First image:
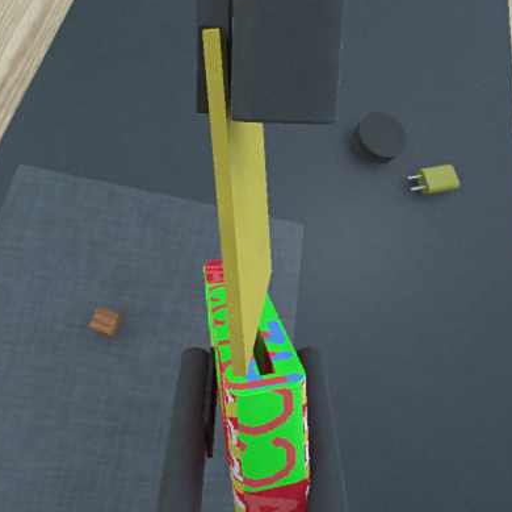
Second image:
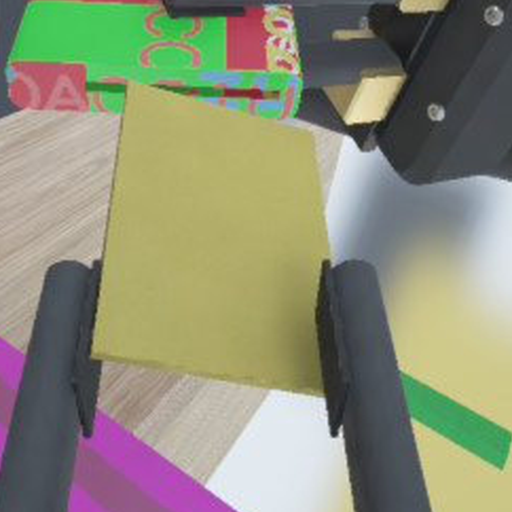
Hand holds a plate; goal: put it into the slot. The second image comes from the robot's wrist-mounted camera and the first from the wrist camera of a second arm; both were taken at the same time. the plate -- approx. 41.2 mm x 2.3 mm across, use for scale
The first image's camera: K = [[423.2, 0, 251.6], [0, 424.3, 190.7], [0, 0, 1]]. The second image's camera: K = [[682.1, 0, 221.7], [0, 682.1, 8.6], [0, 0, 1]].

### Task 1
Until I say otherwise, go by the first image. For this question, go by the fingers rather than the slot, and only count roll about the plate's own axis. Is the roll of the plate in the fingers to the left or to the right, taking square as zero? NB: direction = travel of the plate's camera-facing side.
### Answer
left
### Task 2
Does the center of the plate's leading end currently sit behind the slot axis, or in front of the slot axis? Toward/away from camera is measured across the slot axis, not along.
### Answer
in front
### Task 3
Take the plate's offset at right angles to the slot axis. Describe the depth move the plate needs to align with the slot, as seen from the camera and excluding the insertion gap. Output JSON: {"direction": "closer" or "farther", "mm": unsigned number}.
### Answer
{"direction": "farther", "mm": 8.1}
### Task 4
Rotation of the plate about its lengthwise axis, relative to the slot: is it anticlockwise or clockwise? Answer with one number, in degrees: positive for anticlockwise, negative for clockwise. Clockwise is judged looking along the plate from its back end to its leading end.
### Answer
-18.5
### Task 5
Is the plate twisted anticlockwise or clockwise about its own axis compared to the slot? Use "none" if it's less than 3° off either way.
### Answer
clockwise
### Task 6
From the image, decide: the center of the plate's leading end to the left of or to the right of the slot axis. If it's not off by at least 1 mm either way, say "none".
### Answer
right
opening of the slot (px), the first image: (248, 317)
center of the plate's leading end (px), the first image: (256, 312)
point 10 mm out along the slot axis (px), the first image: (245, 276)
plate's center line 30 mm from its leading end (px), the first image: (246, 171)
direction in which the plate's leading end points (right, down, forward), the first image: [0.07, 0.97, 0.22]
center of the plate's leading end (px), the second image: (222, 109)
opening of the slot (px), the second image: (183, 90)
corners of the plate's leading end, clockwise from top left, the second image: (128, 79), (313, 131), (308, 137), (125, 86)
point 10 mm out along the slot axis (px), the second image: (181, 126)
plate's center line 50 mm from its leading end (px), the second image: (225, 356)
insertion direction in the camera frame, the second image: [-0.01, -0.63, 0.78]
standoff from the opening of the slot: 5.5 mm
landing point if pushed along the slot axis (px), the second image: (221, 90)
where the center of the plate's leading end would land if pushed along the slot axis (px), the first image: (258, 336)
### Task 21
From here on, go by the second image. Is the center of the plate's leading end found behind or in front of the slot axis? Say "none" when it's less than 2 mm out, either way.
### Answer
none
